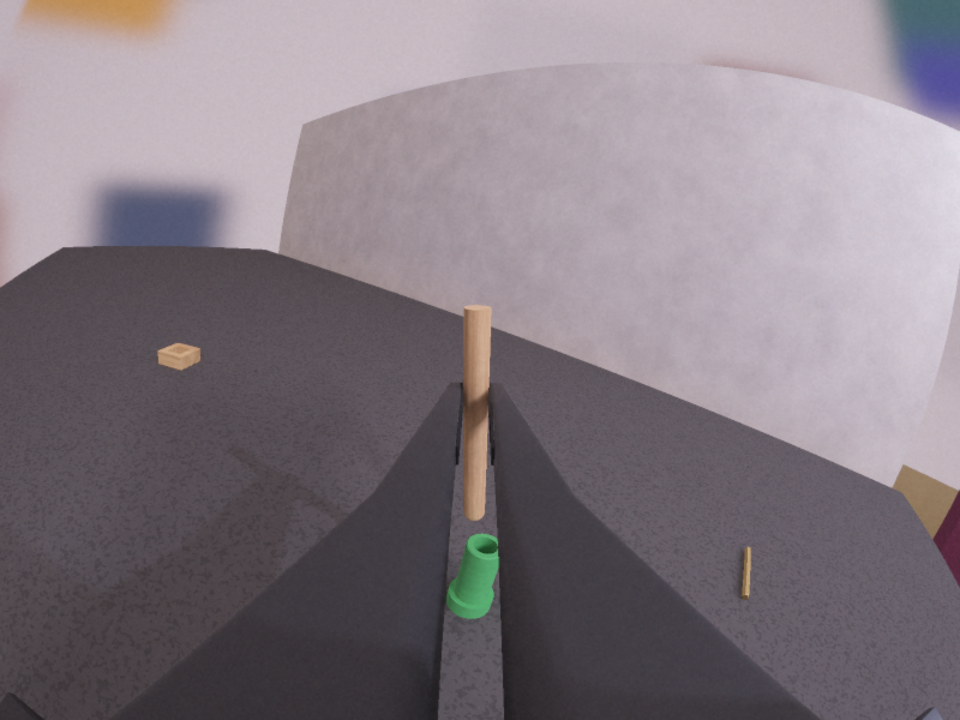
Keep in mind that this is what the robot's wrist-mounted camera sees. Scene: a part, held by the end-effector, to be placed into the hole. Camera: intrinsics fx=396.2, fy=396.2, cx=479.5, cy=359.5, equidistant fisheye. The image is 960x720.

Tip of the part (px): (473, 518)
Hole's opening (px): (485, 545)
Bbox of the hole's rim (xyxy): [473, 537, 497, 554]
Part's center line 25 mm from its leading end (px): (474, 461)
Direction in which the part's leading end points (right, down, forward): [-0.02, 0.95, 0.32]
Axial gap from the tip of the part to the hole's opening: 1.5 mm
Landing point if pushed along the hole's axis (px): (473, 521)
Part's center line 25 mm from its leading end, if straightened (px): (488, 461)
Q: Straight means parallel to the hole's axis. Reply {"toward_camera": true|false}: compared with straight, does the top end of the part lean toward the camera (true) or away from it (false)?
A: {"toward_camera": true}
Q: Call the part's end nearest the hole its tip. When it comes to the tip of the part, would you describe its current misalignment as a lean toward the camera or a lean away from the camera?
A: Away
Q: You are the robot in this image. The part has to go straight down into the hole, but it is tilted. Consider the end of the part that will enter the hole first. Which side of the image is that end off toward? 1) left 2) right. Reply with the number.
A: 2
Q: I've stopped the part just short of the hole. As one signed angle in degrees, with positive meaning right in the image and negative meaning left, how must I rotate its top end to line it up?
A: 10°
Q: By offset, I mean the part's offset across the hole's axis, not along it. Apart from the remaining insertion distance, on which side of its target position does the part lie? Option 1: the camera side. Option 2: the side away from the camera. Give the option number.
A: 2
